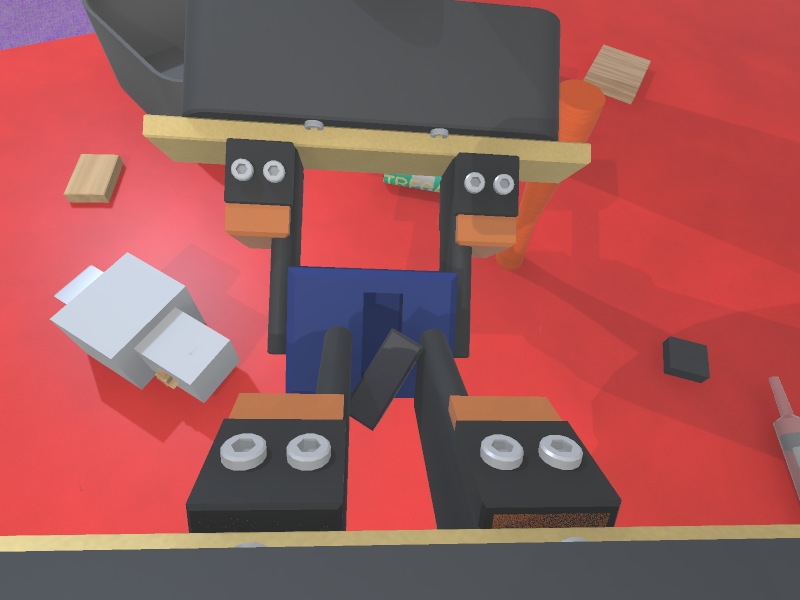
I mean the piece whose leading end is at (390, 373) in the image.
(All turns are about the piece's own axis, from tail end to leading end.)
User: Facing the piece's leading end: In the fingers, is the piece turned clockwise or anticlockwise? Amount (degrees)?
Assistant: anticlockwise, 30°
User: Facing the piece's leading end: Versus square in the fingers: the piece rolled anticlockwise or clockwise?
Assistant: anticlockwise
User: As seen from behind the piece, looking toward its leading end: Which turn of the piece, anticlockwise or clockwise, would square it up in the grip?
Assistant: anticlockwise
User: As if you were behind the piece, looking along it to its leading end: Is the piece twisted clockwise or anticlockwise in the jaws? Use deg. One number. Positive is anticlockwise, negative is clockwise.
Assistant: -30
